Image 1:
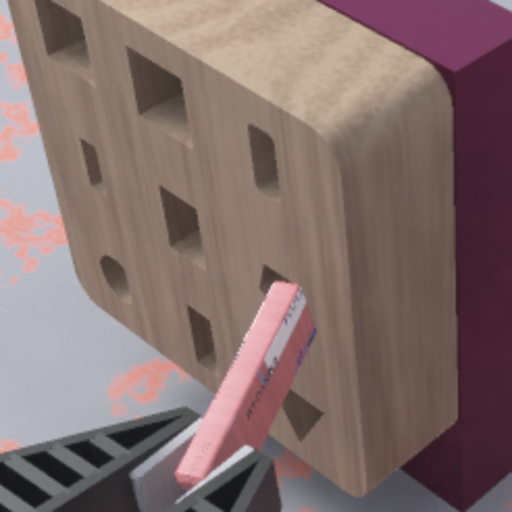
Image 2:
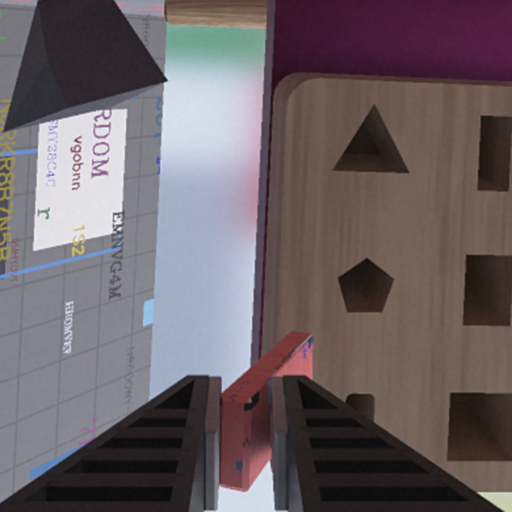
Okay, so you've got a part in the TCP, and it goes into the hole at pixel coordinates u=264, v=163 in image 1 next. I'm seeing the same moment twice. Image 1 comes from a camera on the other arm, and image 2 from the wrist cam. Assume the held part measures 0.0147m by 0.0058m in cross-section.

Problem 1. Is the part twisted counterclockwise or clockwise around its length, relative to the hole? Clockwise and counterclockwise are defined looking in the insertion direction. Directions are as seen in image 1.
counterclockwise
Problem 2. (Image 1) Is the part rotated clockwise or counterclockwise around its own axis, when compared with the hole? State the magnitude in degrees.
counterclockwise, 3 degrees
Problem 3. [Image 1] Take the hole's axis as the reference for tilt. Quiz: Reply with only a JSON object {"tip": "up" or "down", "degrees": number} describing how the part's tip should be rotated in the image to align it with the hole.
{"tip": "down", "degrees": 24}
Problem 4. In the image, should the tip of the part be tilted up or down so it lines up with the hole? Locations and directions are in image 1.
down
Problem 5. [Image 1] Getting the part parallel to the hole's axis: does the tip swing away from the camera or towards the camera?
towards
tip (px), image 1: (297, 304)
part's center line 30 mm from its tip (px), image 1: (233, 432)
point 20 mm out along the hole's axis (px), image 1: (180, 212)
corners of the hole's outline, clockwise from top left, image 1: (246, 120), (273, 137), (281, 205), (255, 188)
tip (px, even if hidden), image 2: (301, 364)
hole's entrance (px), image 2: (359, 426)
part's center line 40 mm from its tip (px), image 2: (241, 432)
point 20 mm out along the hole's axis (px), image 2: (382, 483)
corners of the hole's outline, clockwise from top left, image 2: (345, 393), (375, 393), (372, 459), (342, 459)
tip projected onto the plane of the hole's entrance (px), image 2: (295, 345)
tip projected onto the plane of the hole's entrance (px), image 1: (332, 280)
